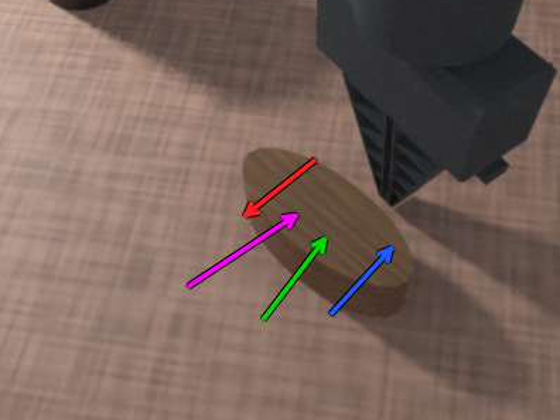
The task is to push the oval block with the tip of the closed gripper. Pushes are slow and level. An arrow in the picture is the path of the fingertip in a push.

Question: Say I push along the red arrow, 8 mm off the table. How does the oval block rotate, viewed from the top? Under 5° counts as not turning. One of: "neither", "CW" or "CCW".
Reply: CCW
